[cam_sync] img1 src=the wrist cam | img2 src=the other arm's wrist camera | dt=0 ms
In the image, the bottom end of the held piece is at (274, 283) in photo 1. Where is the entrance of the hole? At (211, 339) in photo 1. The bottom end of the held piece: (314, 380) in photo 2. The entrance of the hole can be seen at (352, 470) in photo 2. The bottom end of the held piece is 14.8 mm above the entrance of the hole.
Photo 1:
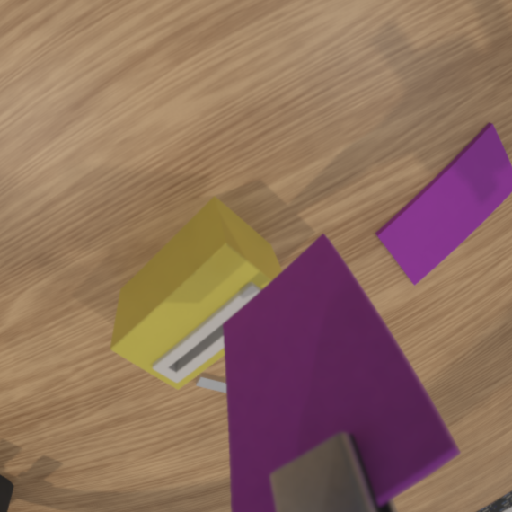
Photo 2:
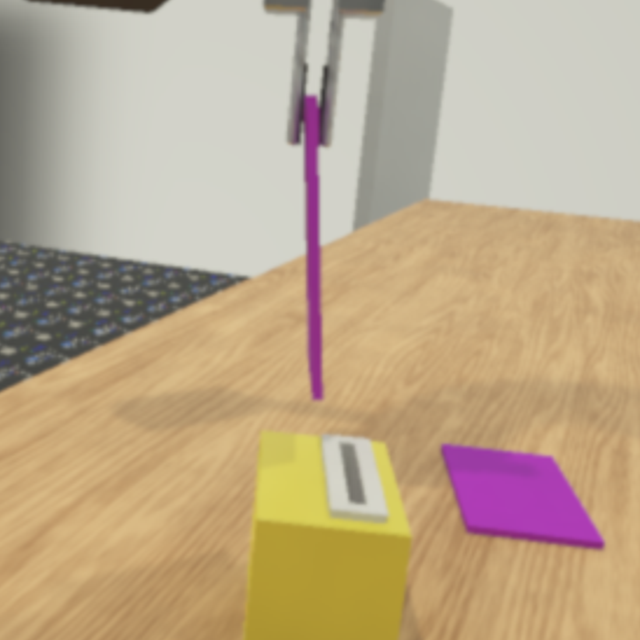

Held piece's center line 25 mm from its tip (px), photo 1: (286, 321)
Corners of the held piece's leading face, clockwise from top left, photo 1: (222, 323), (322, 232), (328, 239), (229, 328)
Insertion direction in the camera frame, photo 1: [0.00, -0.42, 0.91]
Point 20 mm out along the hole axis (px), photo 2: (359, 407)
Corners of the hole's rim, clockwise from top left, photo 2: (339, 441), (354, 442), (367, 504), (349, 502)
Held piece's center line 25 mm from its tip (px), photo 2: (313, 308)
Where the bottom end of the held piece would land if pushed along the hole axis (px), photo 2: (310, 422)
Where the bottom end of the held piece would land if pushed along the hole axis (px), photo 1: (266, 262)

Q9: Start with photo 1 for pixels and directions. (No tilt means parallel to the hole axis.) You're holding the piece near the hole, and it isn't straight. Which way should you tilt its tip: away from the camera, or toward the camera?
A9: toward

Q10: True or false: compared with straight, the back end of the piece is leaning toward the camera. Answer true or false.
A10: true

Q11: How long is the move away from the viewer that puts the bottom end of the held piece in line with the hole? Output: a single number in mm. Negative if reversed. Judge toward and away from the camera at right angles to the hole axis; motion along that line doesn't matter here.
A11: 32.8

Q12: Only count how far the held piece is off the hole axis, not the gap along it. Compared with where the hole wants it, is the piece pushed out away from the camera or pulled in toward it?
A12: Pulled in

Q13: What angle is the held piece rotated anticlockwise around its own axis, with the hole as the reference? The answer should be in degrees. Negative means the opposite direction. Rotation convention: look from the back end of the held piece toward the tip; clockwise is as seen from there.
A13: 0

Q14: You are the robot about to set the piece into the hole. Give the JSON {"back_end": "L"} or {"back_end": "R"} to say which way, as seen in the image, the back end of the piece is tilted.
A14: {"back_end": "L"}

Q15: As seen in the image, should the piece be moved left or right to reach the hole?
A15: Left

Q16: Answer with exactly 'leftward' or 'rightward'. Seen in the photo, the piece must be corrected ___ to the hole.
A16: leftward

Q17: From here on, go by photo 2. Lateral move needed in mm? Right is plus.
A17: 14.7 mm

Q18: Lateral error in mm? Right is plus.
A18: -14.7 mm
